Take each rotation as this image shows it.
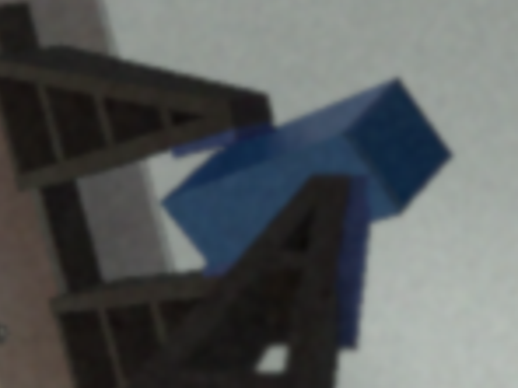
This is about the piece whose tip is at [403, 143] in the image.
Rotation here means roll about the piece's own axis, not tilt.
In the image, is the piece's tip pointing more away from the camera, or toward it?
toward
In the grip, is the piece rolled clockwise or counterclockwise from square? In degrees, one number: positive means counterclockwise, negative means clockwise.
25
